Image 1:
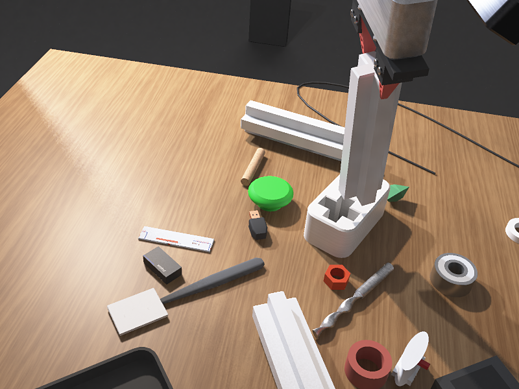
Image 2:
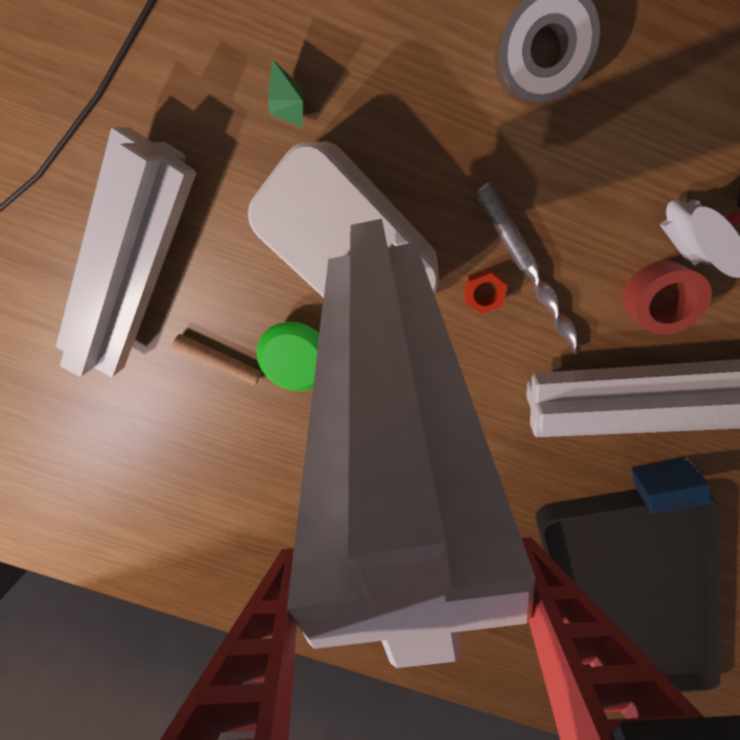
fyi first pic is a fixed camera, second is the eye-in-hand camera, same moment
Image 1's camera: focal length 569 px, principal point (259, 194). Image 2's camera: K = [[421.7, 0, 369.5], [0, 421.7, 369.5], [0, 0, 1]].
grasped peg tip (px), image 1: (359, 190)
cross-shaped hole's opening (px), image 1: (339, 208)
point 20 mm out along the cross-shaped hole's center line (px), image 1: (343, 191)
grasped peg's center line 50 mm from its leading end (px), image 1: (365, 150)
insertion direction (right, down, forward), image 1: [-0.06, 0.75, 0.66]
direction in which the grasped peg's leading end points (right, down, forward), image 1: [0.04, 0.63, 0.78]
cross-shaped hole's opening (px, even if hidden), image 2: (375, 281)
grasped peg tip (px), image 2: (374, 263)
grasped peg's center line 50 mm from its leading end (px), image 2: (381, 326)
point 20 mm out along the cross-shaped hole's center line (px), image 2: (370, 295)
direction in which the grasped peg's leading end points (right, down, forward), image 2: [-0.04, -0.59, 0.81]
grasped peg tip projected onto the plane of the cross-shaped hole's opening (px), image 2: (379, 250)
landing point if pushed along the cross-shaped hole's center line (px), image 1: (355, 208)
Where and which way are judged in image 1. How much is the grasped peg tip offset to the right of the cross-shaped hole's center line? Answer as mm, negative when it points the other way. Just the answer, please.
13.6
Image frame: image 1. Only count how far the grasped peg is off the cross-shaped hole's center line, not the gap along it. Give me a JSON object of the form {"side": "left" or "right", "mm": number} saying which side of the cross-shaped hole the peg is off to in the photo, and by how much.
{"side": "right", "mm": 13.6}
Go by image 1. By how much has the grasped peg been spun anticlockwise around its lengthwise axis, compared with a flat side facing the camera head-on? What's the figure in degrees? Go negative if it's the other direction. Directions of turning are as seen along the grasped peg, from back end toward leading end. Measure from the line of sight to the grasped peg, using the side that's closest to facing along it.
31
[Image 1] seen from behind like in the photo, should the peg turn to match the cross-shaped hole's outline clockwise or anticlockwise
anticlockwise
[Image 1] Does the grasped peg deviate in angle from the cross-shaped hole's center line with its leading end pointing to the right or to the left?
right
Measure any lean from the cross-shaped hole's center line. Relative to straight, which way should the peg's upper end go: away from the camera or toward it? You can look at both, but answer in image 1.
Its upper end should go away from the camera.
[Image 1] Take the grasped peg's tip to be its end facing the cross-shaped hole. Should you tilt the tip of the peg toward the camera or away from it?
toward
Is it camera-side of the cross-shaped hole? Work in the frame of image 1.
No.
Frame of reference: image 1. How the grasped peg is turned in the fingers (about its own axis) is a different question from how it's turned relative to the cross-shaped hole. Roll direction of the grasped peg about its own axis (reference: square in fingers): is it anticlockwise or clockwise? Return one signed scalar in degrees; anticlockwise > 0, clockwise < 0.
9
